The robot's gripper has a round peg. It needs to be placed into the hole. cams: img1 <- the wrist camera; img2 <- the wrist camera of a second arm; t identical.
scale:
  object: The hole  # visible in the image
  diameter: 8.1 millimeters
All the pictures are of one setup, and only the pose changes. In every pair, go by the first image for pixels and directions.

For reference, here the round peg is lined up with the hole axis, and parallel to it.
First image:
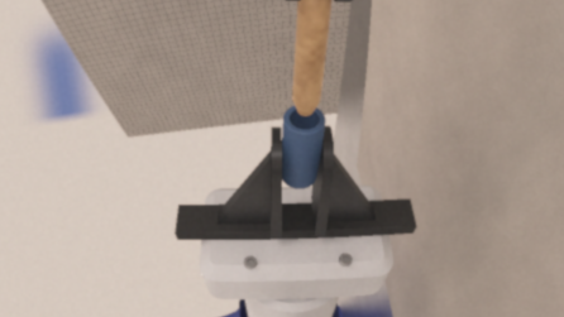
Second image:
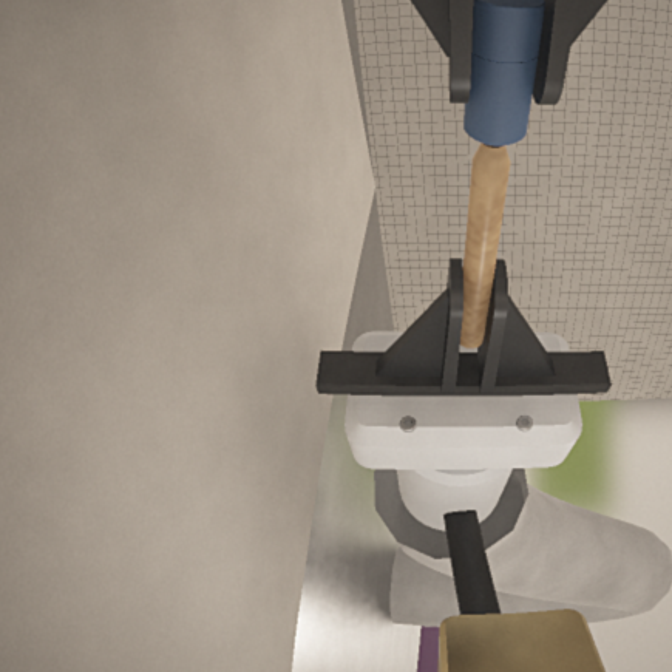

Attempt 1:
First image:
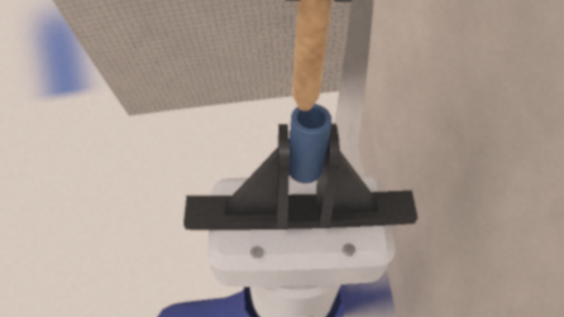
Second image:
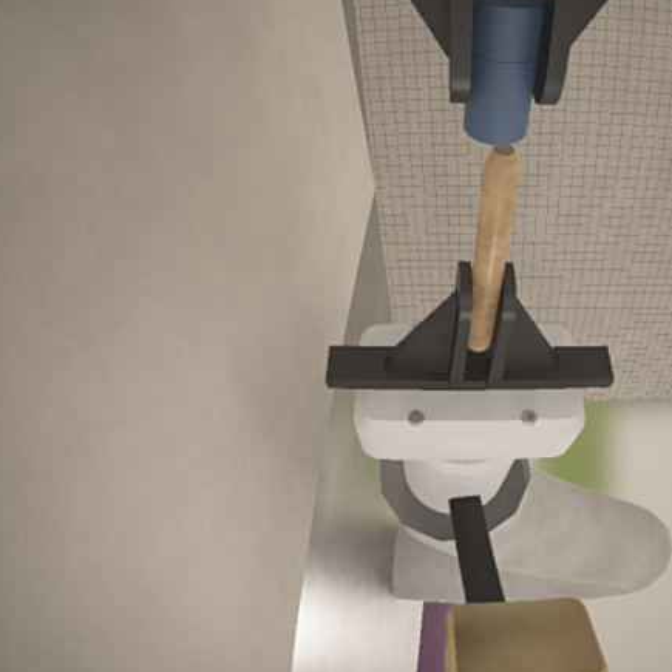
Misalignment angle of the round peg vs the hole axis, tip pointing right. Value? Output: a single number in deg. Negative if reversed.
0.0
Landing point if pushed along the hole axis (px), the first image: (303, 116)
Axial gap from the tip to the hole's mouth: 4.6 mm

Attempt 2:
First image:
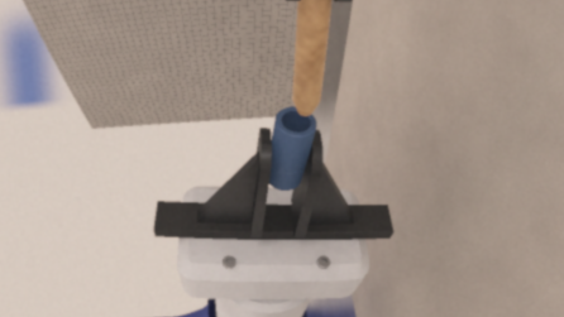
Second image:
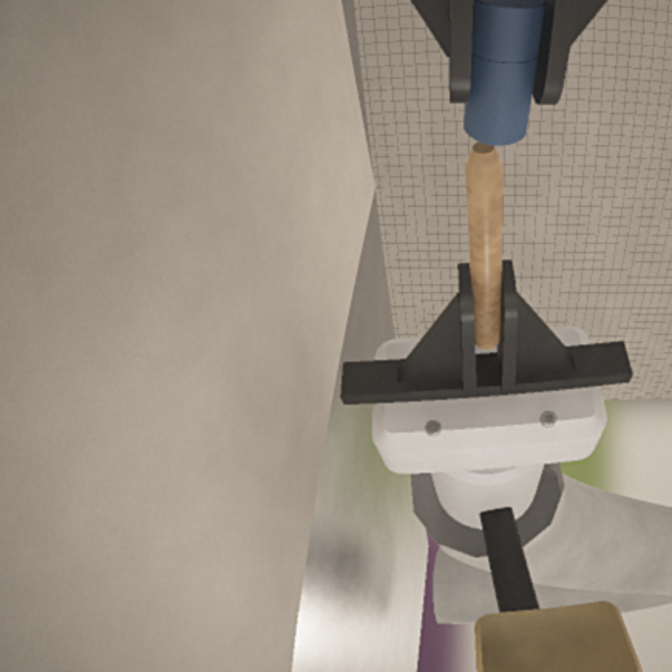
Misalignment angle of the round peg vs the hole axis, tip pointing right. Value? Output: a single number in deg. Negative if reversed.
5.7
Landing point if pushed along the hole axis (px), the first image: (302, 120)
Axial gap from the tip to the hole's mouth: 4.0 mm

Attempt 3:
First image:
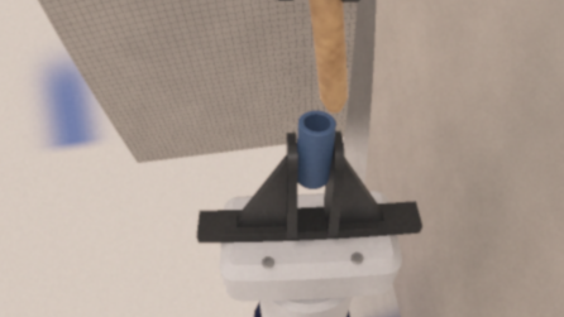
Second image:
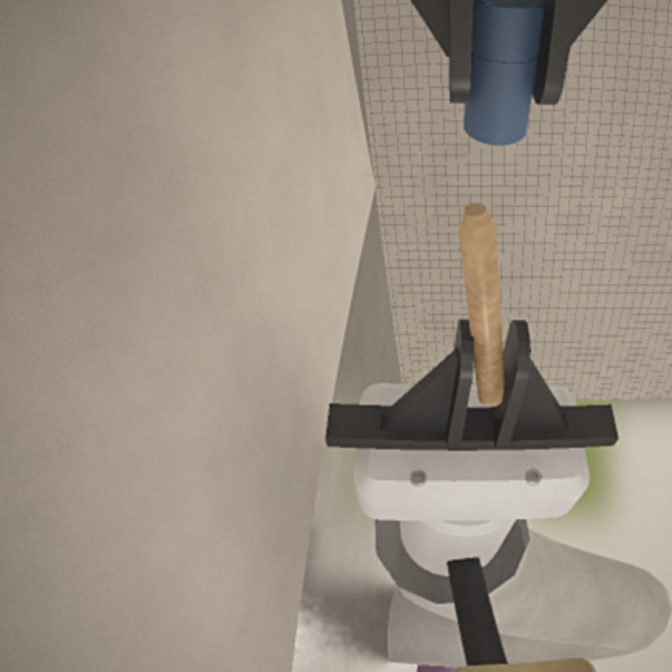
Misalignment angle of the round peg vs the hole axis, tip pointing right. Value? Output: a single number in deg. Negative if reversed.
7.4
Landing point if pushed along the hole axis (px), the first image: (330, 140)
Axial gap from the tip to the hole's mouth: 12.5 mm
